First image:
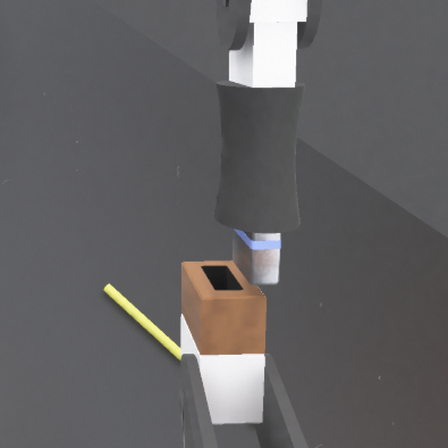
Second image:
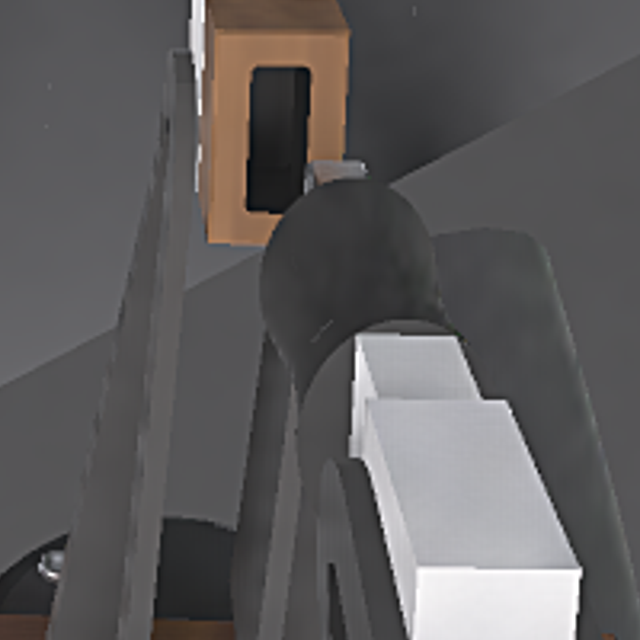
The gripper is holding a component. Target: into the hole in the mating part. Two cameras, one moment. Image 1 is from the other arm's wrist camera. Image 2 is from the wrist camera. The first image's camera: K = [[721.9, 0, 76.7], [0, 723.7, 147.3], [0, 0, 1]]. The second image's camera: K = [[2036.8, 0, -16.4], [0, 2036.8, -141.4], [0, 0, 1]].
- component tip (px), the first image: (254, 272)
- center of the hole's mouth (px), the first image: (221, 277)
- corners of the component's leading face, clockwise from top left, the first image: (232, 261), (258, 260), (278, 284), (250, 285)
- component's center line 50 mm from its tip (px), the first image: (261, 23)
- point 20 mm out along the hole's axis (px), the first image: (222, 186)
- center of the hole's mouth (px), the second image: (278, 140)
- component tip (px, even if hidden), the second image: (330, 230)
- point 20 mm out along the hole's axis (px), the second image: (304, 228)
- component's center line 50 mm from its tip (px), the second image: (426, 523)
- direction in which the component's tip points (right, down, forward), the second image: [0.02, -0.26, 0.96]
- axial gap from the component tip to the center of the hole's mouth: 3.8 mm
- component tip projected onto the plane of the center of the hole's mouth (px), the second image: (324, 214)
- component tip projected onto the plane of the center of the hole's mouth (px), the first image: (254, 290)
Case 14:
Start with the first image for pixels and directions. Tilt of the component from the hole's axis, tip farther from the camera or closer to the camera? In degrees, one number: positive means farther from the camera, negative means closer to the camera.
0.0
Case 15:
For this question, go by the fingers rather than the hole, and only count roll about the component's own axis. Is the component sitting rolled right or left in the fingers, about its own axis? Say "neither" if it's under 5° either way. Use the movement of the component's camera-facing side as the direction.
neither
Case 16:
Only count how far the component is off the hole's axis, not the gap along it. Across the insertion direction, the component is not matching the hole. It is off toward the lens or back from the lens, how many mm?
Toward the lens, 6.4 mm.
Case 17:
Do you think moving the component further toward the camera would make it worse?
Yes
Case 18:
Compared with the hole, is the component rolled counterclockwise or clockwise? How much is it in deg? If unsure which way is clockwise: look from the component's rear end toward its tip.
0.0°
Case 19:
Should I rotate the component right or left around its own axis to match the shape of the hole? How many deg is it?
0.0°
